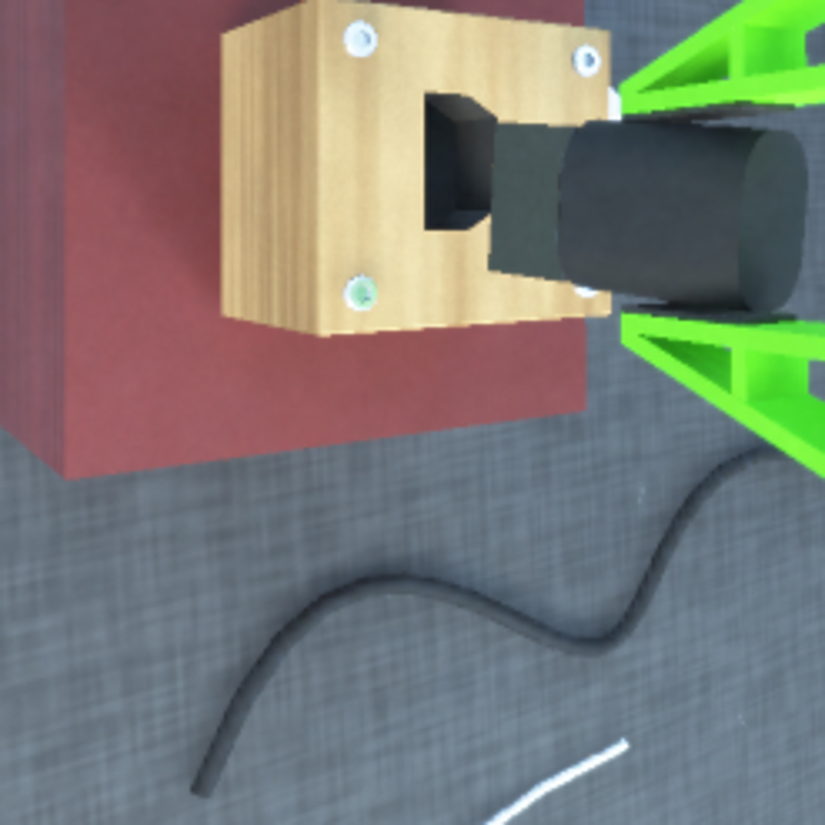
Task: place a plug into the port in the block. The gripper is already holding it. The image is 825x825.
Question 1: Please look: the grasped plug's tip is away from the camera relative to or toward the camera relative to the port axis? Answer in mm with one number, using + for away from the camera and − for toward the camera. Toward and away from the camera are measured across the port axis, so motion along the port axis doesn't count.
0
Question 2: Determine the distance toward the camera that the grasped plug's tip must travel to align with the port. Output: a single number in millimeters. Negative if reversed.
0
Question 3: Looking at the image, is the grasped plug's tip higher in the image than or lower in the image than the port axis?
Lower
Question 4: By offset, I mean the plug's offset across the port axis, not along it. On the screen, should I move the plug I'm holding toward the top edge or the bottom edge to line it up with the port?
top
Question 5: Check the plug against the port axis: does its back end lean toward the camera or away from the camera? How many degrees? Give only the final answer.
18.4 deg away
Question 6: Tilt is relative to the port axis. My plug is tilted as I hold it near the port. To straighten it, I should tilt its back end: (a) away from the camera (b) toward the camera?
b
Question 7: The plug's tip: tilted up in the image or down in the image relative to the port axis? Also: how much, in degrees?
6.3 deg up
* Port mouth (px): (461, 162)
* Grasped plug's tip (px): (519, 196)
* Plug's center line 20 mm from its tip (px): (642, 208)
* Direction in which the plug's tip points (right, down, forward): [-0.83, -0.08, 0.56]
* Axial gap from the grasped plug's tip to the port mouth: 16 mm
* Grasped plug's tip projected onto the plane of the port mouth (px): (460, 197)
